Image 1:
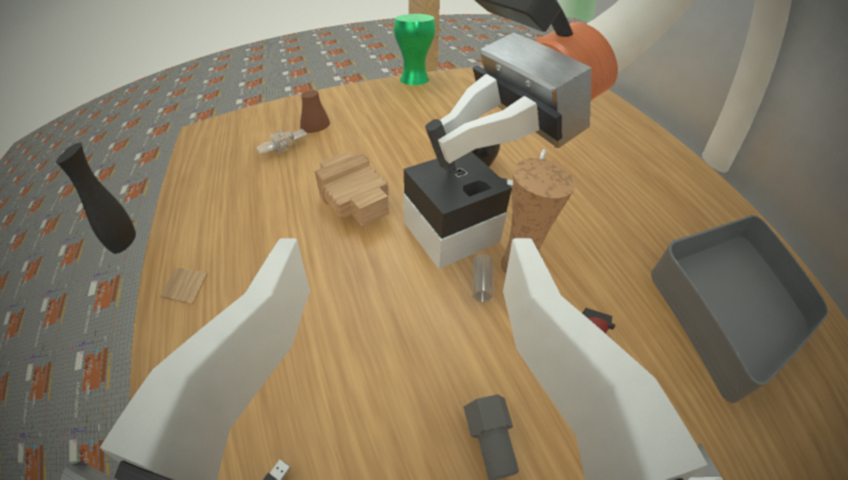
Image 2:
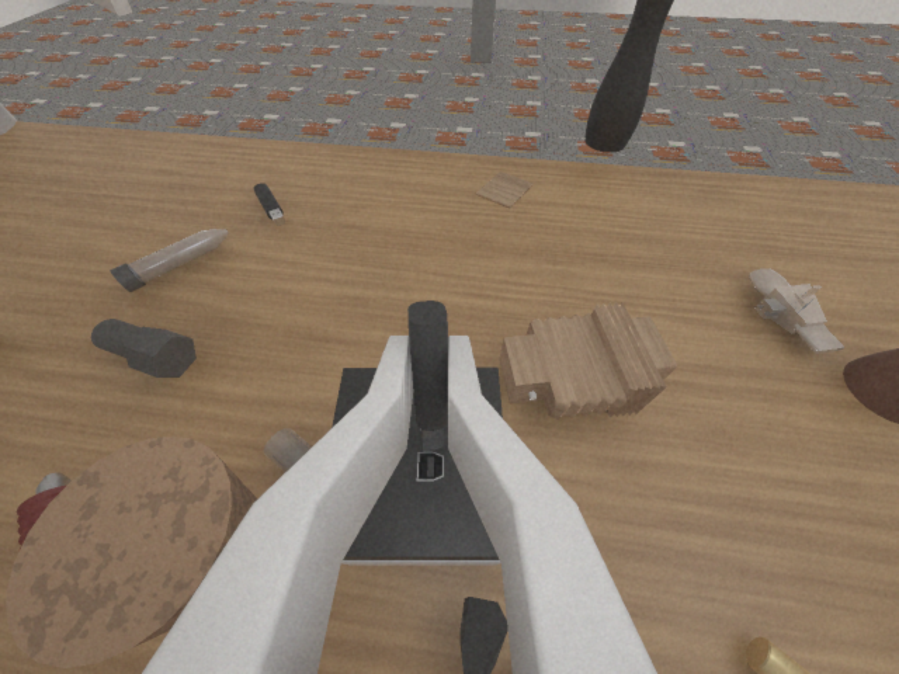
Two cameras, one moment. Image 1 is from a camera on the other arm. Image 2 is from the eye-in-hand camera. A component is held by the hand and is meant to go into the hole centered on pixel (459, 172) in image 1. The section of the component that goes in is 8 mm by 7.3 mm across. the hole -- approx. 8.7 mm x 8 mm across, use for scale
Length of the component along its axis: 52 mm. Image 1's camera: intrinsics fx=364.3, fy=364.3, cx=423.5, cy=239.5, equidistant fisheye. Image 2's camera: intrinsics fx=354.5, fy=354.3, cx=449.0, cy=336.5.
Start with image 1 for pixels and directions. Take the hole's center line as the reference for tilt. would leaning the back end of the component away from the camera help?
yes

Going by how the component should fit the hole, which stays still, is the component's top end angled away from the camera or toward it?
The top end is angled 12 degrees toward the camera.

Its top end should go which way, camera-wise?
Away from the camera.

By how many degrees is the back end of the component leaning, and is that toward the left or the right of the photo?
16°, toward the left.

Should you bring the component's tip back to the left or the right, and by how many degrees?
The left, 16°

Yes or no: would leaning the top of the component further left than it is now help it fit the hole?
no

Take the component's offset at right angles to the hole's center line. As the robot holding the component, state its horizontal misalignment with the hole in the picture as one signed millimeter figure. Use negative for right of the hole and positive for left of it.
+7 mm

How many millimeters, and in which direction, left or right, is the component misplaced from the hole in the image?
7 mm, left

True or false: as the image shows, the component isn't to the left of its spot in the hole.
False

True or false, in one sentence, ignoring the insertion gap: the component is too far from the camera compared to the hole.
False, it is not too far from the camera.

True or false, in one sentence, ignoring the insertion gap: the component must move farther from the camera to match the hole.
True, it must move farther from the camera.

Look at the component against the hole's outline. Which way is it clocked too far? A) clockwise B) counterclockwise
B

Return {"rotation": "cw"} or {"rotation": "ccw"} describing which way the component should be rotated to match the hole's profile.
{"rotation": "cw"}
